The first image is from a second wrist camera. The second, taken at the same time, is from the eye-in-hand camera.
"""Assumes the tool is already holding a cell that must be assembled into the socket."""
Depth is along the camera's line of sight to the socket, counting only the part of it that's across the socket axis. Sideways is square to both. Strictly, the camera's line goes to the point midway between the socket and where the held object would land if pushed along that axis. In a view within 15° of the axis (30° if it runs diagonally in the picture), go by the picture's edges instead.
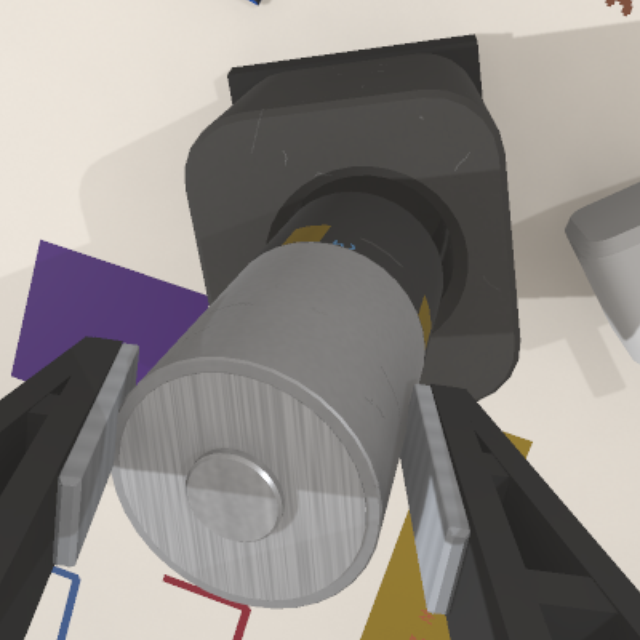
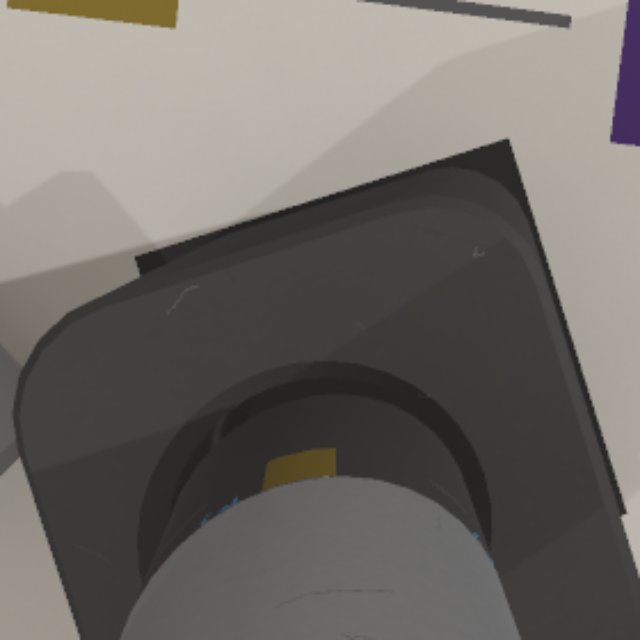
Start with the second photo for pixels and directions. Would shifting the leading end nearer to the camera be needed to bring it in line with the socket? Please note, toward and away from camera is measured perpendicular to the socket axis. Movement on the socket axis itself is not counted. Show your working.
The second photo: leading end at [324, 541], socket at [318, 534]
The first photo: leading end at [356, 273], socket at [364, 263]
Let g be the gap along the axis, d the offset away from the second photo's camera, and s the offset to the right in the second photo
s ≈ 0.7 mm
In the second photo it looks 0.4 mm out along the axis: 0.41 g + 0.91 d - 0.01 s = 0.4
In the first photo it looks 1.5 mm out along the axis: 0.4 g - 0.83 d - 0.38 s = 1.5
Solving: g = 2.8 mm, d = -0.8 mm
So: No

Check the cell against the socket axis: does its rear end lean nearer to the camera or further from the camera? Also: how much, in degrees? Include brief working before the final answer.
If it were straight, the cell would be seen about 25° from end-on
It's seen about 22° from end-on
Its rear end leans 25 - 22 = 3° nearer to the camera, so its leading end points further from the camera
So: 3 degrees nearer

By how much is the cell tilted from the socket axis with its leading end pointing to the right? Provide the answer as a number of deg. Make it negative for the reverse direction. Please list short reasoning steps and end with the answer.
Leading end at [324, 541]
10 mm back along its center line: [322, 593]
If it were straight, that would be at [302, 597]
The difference has a component of 17.4 px to the right
At about 12.84 px/mm, that's 17.4 / 12.84 = 1.4 mm
Its rear end leans asin(1.4 / 10) = 8° that way, so its leading end points to the left
So: -8

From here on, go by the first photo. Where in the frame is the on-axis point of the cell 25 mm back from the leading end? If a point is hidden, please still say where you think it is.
[312, 353]

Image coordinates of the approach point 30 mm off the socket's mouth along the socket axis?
[351, 365]

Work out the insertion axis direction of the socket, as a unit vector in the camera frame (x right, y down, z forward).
[0.13, -0.28, 0.95]

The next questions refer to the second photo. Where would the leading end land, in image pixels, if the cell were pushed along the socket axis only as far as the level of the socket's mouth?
[329, 527]

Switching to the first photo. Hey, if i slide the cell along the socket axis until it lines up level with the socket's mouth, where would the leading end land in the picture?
[358, 265]

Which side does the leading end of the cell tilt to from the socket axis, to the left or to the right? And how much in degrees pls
9 degrees right

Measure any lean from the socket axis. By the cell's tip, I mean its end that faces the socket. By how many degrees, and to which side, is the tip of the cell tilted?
9° to the right
